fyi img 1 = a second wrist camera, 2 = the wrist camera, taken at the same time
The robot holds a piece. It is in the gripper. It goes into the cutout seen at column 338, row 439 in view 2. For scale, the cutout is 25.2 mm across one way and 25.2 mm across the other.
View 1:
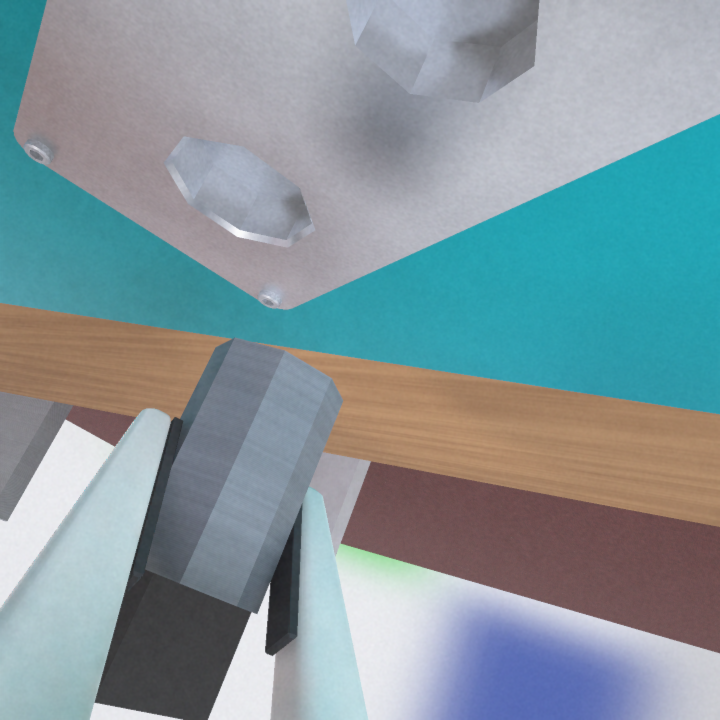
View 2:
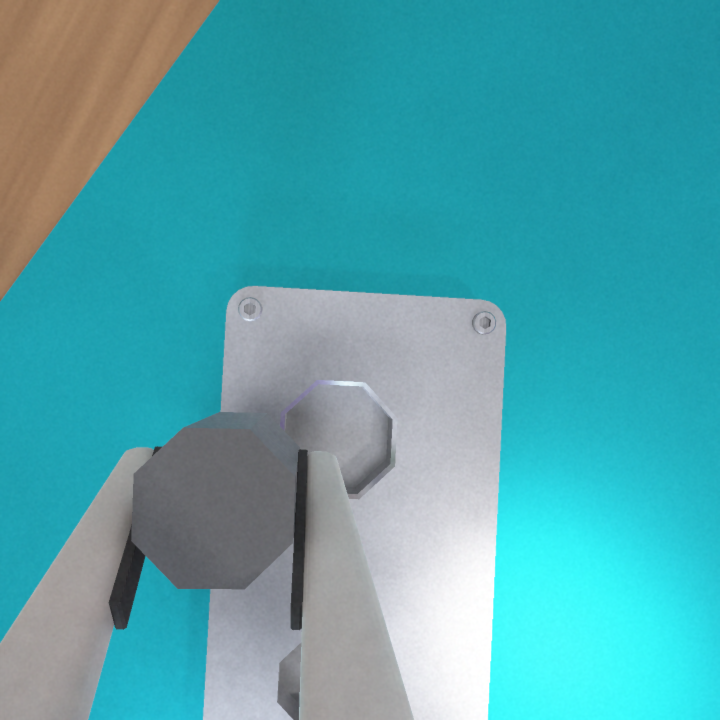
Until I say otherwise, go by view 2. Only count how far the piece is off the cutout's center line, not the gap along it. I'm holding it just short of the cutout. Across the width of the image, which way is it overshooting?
To the left.
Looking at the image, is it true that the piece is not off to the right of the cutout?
Yes
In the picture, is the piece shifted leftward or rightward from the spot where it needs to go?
It's shifted leftward.
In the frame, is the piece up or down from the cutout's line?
It's down from the line in the frame.
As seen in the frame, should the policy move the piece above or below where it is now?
Above
